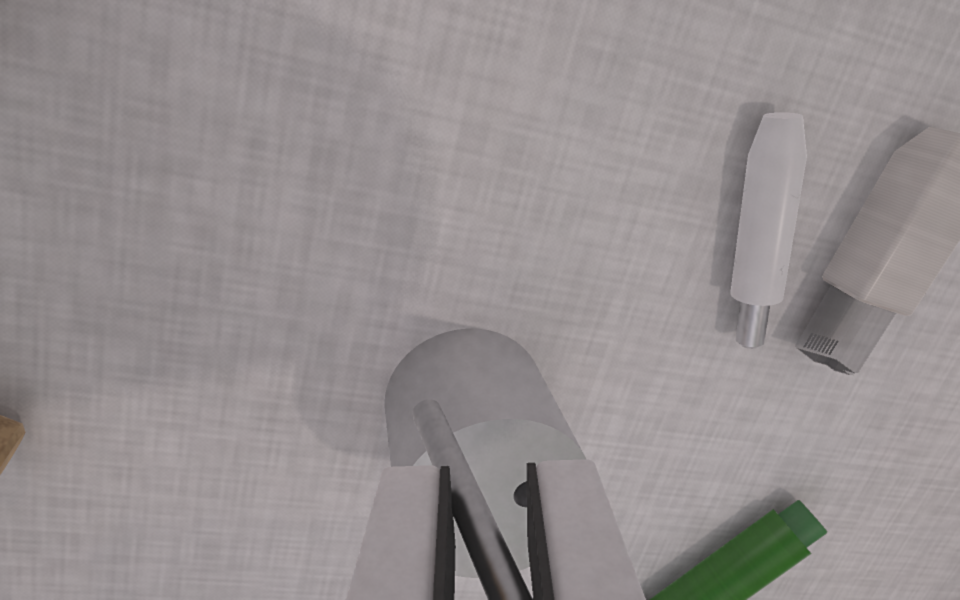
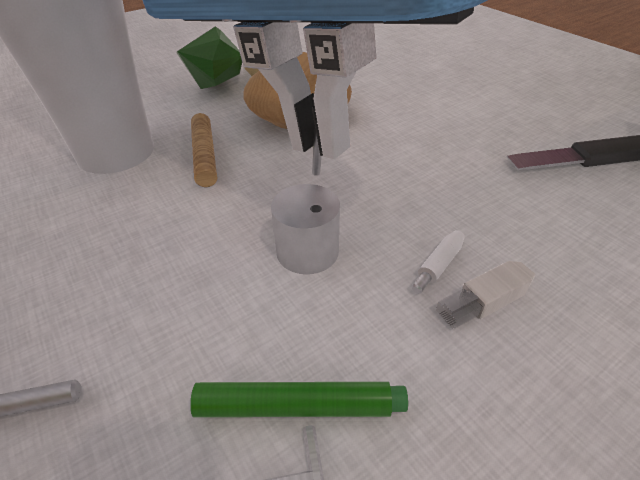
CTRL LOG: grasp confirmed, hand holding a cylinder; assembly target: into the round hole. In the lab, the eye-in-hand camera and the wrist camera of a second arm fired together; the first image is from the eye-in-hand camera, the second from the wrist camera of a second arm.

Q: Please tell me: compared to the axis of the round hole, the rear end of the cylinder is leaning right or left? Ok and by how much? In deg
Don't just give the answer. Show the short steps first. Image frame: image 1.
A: Tip at (425, 409)
30 mm back along its center line: (500, 577)
If it were straight, that would be at (458, 570)
The difference has a component of 36.5 px right
At about 9.59 px/mm, that's 36.5 / 9.59 = 3.8 mm
Its rear end leans asin(3.8 / 30) = 7° that way, so its tip points left
So: 7° right
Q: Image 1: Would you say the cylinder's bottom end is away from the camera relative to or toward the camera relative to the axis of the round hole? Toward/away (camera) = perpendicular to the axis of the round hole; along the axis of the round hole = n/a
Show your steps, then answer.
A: Image 1: tip at (425, 409), round hole at (530, 493)
Image 2: tip at (316, 173), round hole at (316, 208)
Let g be the gap along the axis, d the offset away from image 1's camera, and s the offset to the right in image 1
s ≈ -11.4 mm
In image 1 it looks -16.1 mm out along the axis: 0.69 g + 0.73 d + 0.05 s = -16.1
In image 2 it looks 17.8 mm out along the axis: 0.76 g - 0.57 d - 0.3 s = 17.8
Solving: g = 1.7 mm, d = -22.9 mm
So: Toward
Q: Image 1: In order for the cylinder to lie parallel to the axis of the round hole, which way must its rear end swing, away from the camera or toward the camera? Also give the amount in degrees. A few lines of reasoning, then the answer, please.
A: Tip at (425, 409)
30 mm back along its center line: (500, 577)
If it were straight, that would be at (458, 570)
The difference has a component of 22.5 px away from the camera
At about 6.88 px/mm, that's 22.5 / 6.88 = 3.3 mm
Its rear end leans asin(3.3 / 30) = 6° that way, so its tip points toward the camera
So: 6° toward
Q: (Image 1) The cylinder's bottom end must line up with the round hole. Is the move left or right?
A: Right
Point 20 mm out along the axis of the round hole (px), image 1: (567, 592)
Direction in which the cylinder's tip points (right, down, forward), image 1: [-0.32, -0.46, 0.83]
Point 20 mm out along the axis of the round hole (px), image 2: (315, 173)
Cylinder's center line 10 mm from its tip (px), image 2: (317, 158)
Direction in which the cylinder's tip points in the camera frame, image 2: [-0.05, 0.59, 0.81]
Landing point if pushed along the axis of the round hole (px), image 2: (316, 176)
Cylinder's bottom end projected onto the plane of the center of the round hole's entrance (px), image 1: (424, 403)
